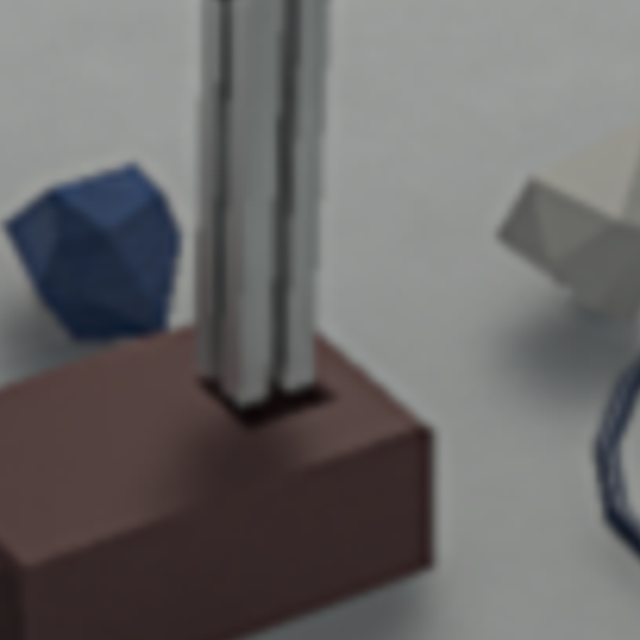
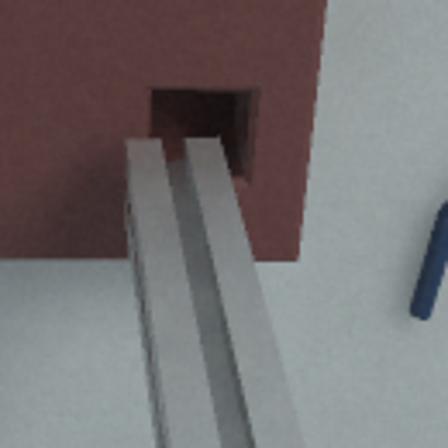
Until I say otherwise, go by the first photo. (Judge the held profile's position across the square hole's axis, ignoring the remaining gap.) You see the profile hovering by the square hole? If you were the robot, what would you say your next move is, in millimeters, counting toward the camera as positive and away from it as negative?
-5.6 mm

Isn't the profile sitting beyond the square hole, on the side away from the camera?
No

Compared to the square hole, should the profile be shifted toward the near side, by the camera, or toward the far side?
Toward the far side, 5.6 mm.

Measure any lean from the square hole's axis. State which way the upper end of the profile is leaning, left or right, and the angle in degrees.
Right, 2 degrees

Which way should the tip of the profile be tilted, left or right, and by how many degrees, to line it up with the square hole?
Right, 2 degrees

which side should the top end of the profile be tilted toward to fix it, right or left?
left

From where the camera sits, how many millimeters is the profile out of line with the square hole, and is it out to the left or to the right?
2.2 mm, to the left

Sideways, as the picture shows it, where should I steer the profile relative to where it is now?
Further right

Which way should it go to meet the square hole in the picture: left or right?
Right
